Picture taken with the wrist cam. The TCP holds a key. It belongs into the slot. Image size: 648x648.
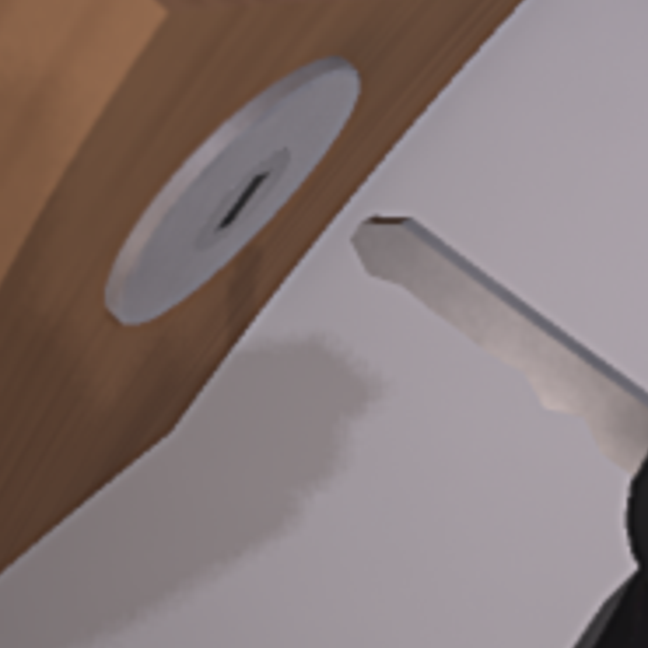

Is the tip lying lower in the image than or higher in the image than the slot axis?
higher
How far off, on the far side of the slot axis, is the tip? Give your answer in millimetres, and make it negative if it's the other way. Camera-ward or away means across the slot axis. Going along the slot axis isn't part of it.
-1.7
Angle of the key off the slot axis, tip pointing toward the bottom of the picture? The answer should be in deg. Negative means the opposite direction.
+7
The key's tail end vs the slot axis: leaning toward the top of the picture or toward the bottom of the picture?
up
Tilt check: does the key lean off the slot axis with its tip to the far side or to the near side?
far side
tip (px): [361, 228]
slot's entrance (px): [242, 200]
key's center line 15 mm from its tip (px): [496, 330]
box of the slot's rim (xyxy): [213, 169, 272, 232]
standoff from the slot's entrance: 9.9 mm
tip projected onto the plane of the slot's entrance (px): [284, 150]
